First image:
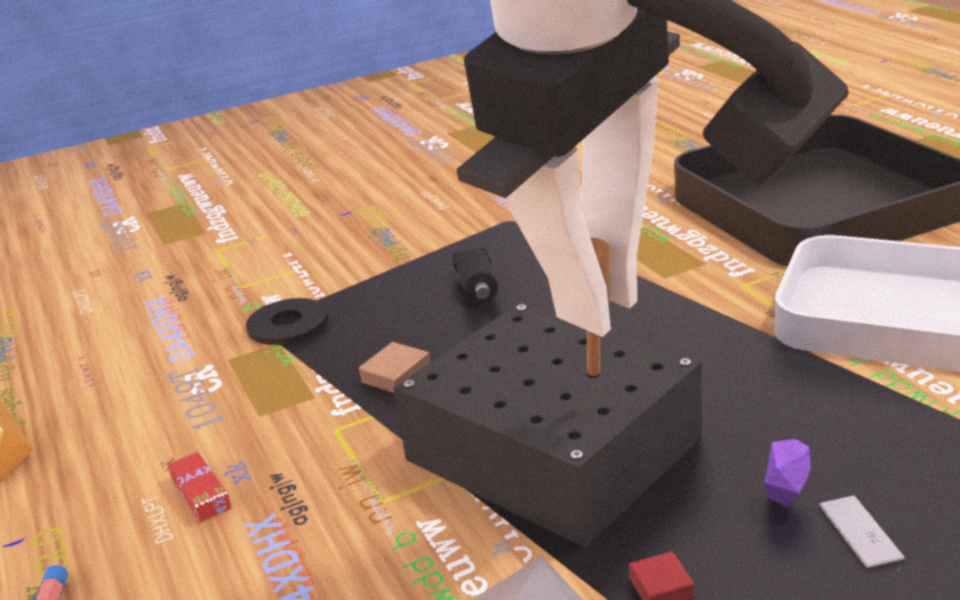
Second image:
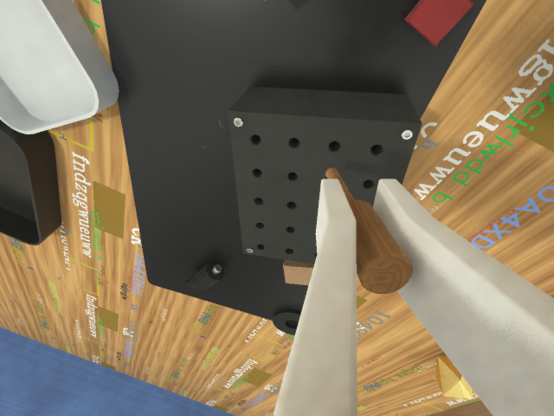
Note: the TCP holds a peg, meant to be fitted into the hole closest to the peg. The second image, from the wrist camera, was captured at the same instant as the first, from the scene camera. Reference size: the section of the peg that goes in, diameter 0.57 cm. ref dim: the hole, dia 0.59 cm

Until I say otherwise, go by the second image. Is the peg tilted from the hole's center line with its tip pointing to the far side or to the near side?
Far side

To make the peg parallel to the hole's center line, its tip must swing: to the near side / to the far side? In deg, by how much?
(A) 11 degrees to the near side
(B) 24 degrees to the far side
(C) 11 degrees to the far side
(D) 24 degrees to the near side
A

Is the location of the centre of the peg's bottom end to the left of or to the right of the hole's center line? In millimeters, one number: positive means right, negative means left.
-0.4

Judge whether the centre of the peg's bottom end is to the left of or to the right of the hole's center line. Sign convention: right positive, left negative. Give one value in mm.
-0.4

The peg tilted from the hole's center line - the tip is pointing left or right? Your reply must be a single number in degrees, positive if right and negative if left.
-12

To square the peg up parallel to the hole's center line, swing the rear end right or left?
Left

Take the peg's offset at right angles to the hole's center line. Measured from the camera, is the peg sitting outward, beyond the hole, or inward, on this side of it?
Outward

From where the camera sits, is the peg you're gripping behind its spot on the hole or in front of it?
Behind
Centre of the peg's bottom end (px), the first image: [593, 371]
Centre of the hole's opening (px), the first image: [603, 410]
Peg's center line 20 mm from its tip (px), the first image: [593, 340]
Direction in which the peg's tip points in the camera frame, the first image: [0.08, 0.70, 0.71]
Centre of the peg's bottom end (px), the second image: [331, 173]
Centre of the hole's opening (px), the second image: [334, 146]
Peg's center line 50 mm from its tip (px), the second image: [359, 226]
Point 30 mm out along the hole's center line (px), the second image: [332, 177]
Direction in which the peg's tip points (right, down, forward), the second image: [0.00, -0.45, 0.89]
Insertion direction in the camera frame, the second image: [0.20, -0.61, 0.76]
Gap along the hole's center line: 19.5 mm
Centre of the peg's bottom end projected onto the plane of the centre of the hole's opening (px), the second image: [332, 154]
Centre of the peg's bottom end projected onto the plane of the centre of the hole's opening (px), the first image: [595, 407]

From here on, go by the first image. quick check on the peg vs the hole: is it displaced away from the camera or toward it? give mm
away from the camera, 2.8 mm

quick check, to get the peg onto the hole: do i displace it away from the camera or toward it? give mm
toward the camera, 2.8 mm
